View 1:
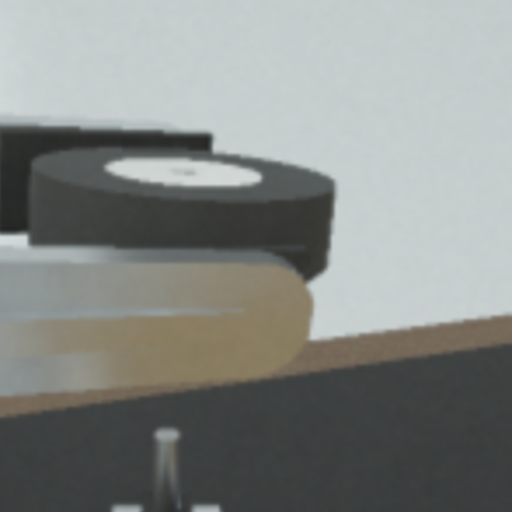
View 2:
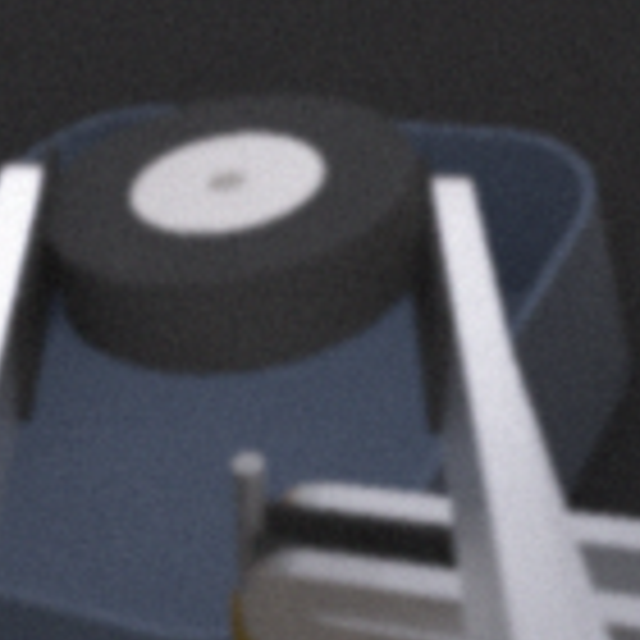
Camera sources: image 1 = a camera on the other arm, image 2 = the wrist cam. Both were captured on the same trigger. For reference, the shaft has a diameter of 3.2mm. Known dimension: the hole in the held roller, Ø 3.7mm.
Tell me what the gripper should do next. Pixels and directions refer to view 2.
Swing the held roller's rear end 8 deg right and 6 deg to the near side, pivoting on its leading end. Move the held roller 1.1 mm to the near side. Then guide it straight on.
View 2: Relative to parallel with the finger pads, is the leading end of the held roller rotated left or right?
Right
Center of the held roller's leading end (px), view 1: x=178, y=258
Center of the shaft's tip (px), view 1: x=167, y=434
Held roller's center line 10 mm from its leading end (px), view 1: x=183, y=173
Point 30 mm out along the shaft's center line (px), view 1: x=169, y=207
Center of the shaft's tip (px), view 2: x=248, y=463
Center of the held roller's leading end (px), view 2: x=244, y=272
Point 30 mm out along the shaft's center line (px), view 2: x=241, y=225
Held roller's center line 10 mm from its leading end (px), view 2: x=227, y=182
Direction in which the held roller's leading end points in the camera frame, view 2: [0.16, 0.89, 0.43]
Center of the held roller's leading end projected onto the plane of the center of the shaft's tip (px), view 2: x=249, y=456
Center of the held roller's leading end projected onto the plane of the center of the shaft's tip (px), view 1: x=175, y=433
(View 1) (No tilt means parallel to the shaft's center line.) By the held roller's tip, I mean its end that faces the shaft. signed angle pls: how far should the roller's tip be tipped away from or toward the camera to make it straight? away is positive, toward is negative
+9°
